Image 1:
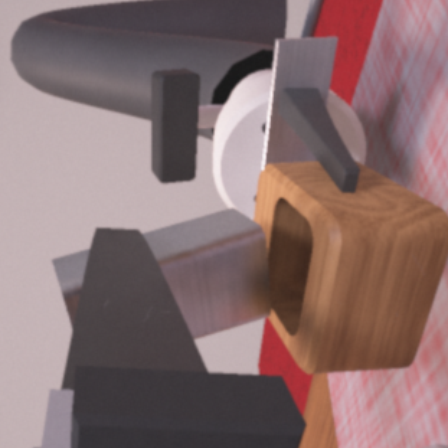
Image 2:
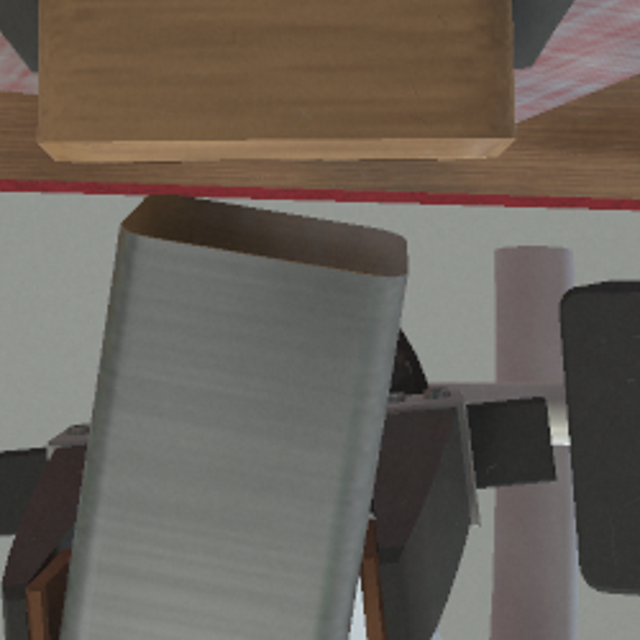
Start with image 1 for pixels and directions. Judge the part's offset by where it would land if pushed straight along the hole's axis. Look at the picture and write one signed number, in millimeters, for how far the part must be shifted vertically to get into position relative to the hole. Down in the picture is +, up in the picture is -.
+2 mm

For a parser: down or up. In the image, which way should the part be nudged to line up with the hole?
down

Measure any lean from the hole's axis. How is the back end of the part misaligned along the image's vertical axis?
Tilted down

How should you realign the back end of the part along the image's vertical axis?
Tilt it up

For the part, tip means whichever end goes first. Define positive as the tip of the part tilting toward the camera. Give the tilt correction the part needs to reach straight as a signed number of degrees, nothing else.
4

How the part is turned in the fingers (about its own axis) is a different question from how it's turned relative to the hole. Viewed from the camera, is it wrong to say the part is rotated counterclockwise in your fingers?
No

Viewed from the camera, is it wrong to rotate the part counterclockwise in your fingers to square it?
Yes

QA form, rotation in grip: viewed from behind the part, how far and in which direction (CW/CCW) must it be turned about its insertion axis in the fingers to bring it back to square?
3° CW

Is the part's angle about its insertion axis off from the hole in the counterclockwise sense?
Yes.

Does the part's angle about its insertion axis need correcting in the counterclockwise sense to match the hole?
No.

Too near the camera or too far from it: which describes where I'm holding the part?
Too far from it.

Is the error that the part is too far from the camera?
Yes
